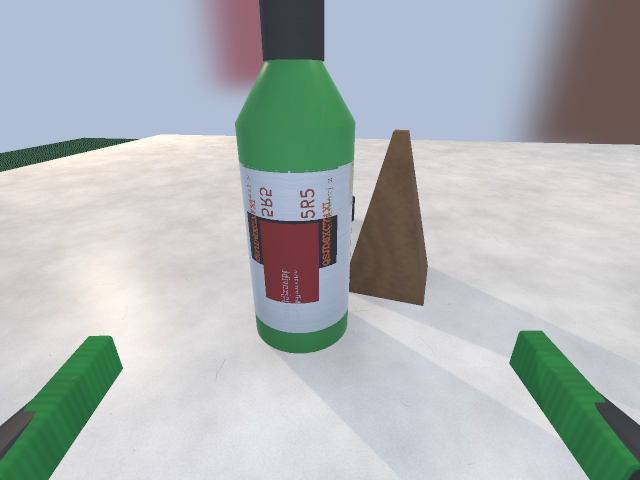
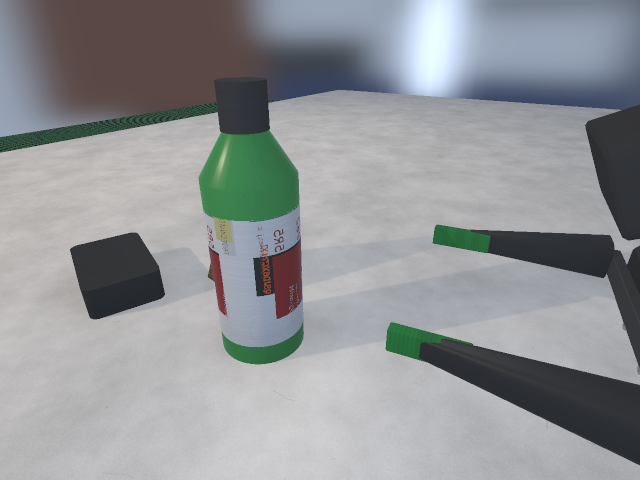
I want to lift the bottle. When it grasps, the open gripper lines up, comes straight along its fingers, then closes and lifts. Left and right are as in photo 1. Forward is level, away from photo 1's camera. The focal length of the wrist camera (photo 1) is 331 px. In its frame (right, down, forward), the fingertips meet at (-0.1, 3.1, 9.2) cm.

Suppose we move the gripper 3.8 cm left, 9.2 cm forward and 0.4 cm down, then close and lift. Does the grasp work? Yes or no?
No

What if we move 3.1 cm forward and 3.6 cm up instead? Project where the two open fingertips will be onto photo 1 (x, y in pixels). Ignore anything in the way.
(143, 194) and (489, 191)

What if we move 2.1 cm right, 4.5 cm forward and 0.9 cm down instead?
(234, 288) and (499, 285)
